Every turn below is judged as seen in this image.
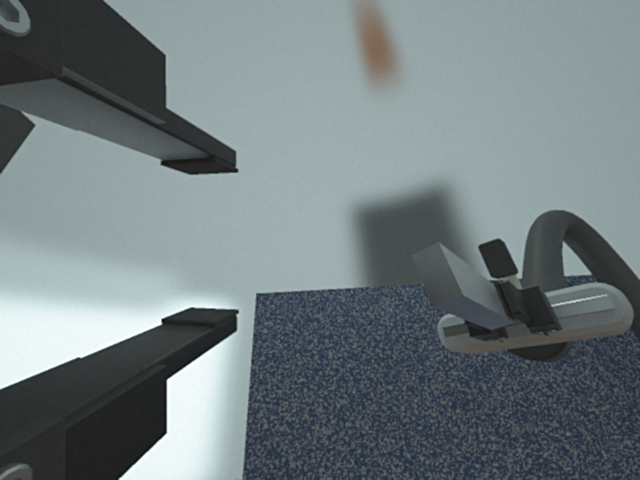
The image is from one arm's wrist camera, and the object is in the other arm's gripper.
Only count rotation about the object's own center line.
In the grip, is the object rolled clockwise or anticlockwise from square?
anticlockwise
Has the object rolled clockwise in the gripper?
no
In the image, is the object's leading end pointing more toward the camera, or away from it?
toward
